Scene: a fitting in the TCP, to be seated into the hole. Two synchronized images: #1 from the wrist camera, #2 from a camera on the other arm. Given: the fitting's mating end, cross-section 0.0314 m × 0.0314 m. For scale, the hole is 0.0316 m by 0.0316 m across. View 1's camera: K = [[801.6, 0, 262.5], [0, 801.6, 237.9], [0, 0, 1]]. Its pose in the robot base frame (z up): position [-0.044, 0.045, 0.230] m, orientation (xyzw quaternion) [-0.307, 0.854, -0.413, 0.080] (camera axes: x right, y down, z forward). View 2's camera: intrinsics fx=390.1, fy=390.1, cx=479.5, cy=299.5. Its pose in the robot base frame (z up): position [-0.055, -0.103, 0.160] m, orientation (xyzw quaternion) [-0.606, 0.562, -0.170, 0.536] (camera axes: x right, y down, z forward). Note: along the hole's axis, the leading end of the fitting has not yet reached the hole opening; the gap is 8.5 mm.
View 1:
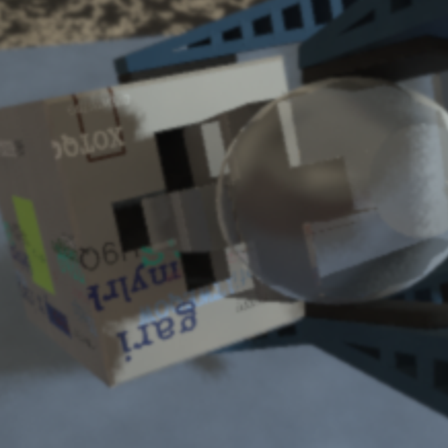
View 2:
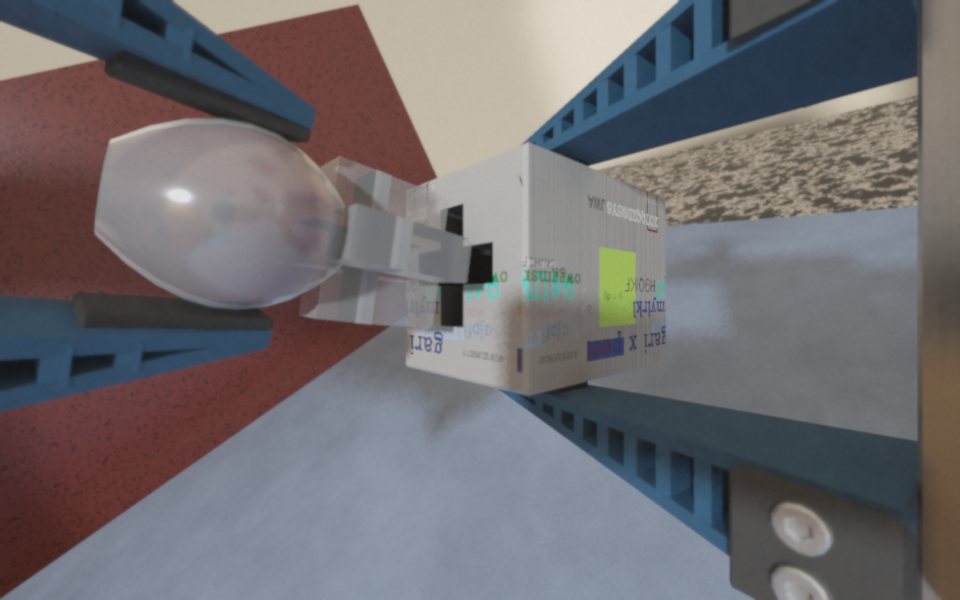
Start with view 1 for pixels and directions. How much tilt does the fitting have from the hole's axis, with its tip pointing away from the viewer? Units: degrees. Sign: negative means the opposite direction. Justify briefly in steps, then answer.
If it were straight, the fitting would be seen about 26° from end-on
It's seen about 25° from end-on
Its rear end leans 26 - 25 = 1° toward the viewer, so its tip points away from the viewer
So: 1
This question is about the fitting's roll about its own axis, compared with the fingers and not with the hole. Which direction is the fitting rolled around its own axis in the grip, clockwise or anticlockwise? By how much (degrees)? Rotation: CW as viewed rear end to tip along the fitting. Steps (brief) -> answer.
Across its tip, its midline runs from (205, 128) to (239, 286)
Square in the fingers, that would run from (221, 127) to (224, 288)
So it's rolled about 12° anticlockwise
So: Anticlockwise, 12°
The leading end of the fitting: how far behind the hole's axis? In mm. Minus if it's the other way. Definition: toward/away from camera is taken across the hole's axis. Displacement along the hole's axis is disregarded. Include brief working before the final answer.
View 1: tip at (222, 208), hole at (193, 207)
View 2: tip at (429, 264), hole at (451, 266)
Let g be the gap along the axis, d the offset away from view 1's camera, and s the offset downward in view 1
s ≈ -0.8 mm
In view 1 it looks 5.3 mm out along the axis: 0.41 g + 0.91 d + 0.01 s = 5.3
In view 2 it looks 5.4 mm out along the axis: 0.79 g - 0.58 d + 0.17 s = 5.4
Solving: g = 8.5 mm, d = 2.0 mm
So: 2.0
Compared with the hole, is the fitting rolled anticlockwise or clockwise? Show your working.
Across its tip, its midline runs from (205, 128) to (239, 286)
Matched to the hole, that would run from (202, 129) to (242, 285)
So it's rolled about 2° clockwise
So: Clockwise
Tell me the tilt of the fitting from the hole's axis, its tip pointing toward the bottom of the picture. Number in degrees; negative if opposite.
7
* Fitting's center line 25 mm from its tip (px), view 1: (289, 198)
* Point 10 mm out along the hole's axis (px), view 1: (215, 211)
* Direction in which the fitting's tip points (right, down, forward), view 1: [-0.47, 0.02, 0.88]
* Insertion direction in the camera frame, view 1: [-0.48, -0.10, 0.87]
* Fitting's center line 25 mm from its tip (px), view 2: (328, 240)
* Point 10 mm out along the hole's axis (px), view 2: (419, 264)
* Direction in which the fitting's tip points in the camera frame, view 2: [0.73, 0.13, 0.67]
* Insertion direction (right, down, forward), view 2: [0.74, 0.00, 0.67]
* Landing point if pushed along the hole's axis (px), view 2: (456, 266)
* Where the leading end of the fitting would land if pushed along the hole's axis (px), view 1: (203, 205)
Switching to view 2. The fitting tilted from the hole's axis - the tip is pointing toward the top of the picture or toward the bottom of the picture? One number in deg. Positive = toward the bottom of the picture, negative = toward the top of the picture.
7
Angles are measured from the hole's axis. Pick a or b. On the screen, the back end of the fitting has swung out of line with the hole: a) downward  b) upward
b
